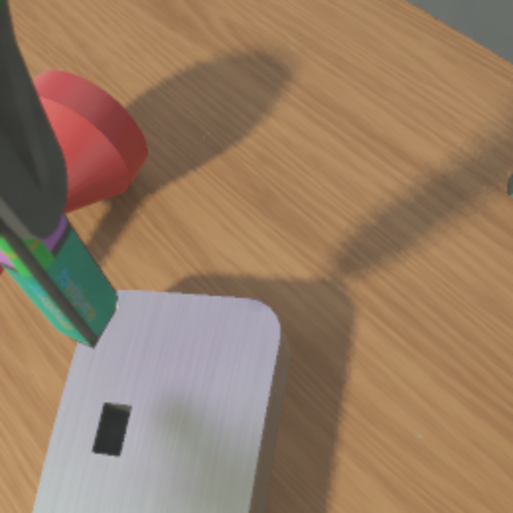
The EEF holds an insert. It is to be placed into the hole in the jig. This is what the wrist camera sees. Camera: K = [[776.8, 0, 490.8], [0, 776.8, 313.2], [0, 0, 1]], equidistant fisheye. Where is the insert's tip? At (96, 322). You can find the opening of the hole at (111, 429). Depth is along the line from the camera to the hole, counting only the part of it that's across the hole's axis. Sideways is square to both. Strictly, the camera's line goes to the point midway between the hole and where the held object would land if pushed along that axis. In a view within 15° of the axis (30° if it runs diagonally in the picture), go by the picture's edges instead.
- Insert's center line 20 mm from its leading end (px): (57, 272)
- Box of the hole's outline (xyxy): [91, 402, 132, 457]
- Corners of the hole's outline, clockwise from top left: (103, 402), (132, 405), (120, 457), (91, 452)
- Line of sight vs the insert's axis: 37°
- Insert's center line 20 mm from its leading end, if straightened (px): (57, 272)
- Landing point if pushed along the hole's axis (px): (136, 373)
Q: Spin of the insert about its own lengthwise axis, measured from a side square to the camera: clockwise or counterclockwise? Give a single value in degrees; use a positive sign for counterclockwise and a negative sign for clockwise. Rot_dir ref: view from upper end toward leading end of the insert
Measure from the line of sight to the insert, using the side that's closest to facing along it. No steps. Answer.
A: 24
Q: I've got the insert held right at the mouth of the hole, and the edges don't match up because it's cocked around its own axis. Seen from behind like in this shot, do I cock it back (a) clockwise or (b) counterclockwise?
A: b
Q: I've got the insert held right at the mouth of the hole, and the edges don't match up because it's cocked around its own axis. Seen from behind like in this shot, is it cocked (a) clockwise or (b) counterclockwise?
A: a
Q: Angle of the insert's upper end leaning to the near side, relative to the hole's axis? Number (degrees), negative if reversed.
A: 0
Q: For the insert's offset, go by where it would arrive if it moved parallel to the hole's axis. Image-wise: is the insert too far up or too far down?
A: Too far up
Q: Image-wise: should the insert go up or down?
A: Down
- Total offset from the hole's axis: 15 mm
